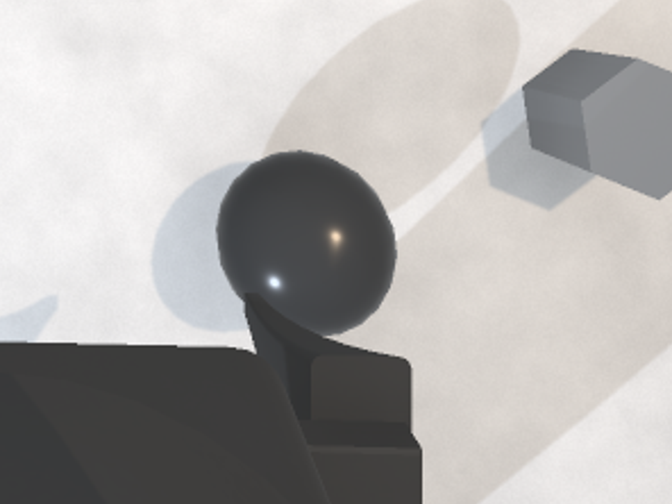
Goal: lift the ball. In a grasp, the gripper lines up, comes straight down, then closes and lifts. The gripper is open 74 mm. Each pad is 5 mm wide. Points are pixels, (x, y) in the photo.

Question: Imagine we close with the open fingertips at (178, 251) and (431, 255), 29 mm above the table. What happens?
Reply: It's held firmly, and lifts cleanly.
